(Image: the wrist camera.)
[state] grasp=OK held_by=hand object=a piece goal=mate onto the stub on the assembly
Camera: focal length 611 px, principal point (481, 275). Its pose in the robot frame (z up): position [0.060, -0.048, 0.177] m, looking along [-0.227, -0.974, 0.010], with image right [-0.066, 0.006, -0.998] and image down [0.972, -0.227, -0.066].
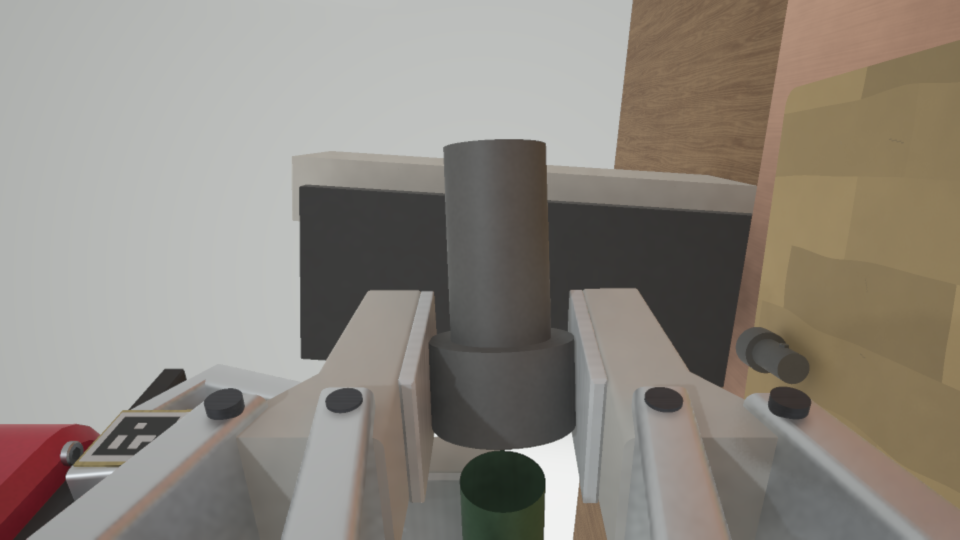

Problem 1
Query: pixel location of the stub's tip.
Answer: (502, 479)

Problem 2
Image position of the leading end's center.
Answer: (503, 424)

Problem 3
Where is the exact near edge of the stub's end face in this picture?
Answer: (502, 512)

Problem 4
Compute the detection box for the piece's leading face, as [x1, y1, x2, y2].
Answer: [432, 403, 576, 450]

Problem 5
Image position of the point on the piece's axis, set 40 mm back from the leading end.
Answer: (495, 187)

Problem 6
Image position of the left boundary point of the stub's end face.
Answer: (459, 479)

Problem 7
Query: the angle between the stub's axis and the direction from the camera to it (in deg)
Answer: 46.7°

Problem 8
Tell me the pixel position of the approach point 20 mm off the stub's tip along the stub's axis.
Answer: (501, 380)

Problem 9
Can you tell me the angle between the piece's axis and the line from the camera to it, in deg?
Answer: 71.5°

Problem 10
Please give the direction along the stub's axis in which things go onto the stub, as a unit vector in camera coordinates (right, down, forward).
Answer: [0.02, 0.91, 0.42]

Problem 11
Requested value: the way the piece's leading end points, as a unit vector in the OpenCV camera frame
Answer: [0.04, 1.00, 0.08]

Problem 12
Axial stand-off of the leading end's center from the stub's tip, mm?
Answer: 7.8 mm

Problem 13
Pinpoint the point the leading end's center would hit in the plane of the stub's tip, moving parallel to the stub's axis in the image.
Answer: (504, 460)

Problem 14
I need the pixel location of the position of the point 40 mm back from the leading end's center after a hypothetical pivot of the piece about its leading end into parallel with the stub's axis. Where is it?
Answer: (501, 198)

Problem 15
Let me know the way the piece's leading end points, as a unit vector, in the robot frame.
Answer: [0.95, -0.31, -0.10]

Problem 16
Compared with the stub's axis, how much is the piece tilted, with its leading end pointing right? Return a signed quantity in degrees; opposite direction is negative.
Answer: +1.4

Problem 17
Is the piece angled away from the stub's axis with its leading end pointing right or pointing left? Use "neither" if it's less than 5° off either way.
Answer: neither

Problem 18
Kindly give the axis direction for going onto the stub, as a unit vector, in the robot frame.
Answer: [0.78, -0.62, -0.08]

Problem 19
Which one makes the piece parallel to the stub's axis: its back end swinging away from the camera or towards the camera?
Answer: Towards

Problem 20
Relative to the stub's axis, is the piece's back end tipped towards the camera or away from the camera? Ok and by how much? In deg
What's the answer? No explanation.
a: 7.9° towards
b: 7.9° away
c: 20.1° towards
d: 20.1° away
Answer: d

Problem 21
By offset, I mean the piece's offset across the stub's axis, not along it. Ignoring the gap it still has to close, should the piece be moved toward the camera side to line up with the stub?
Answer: Yes

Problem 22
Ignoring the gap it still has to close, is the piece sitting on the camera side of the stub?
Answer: No

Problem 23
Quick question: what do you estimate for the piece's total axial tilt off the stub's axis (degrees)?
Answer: 20.1°
